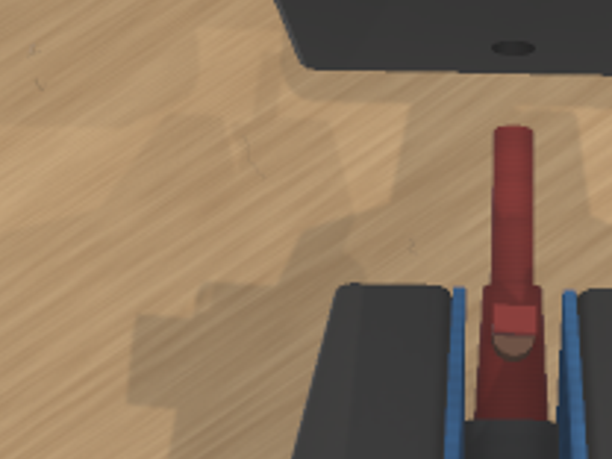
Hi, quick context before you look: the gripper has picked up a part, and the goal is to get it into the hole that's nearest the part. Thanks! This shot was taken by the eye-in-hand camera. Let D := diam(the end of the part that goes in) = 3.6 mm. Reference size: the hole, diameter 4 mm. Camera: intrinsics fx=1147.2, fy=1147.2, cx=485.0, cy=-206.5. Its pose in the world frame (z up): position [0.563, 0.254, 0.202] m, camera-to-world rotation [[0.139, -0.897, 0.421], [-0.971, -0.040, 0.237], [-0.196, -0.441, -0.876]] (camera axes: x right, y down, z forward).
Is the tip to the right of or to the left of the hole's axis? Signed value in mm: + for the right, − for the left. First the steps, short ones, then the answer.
Tip at [513, 130], hole at [513, 48]
Gap along the axis ≈ 7.2 mm
Pushed straight in, it lands at [514, 51]
Its miss has a component of 0.8 px to the right
Scale that way ≈ 11.06 px/mm
Offset = 0.8 / 11.06 = 0.1 mm
Answer: 0.1

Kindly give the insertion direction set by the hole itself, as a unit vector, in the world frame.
[0.99, 0.14, -0.10]

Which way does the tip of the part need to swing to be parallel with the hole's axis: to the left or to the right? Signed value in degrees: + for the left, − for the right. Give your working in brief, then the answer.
Tip at [513, 130]
20 mm back along its center line: [511, 387]
If it were straight, that would be at [511, 387]
The difference has a component of 0.0 px to the left
At about 12.8 px/mm, that's 0.0 / 12.8 = 0.0 mm
Its tail end leans asin(0.0 / 20) = 0° that way
Answer: 0

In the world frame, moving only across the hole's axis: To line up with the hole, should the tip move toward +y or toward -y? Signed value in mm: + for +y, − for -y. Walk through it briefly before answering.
Move to the right ≈ -0.1 mm, along [0.12, -0.98, -0.18]
Move away from the viewer ≈ -0.8 mm, along [-0.12, 0.16, -0.98]
y: -0.1 × -0.98 + -0.8 × 0.16 = 0.0 mm
Answer: 0.0

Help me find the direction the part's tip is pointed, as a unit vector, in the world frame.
[0.99, 0.14, -0.10]
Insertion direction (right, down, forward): [0.02, -0.85, 0.53]
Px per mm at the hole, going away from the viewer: 3.8
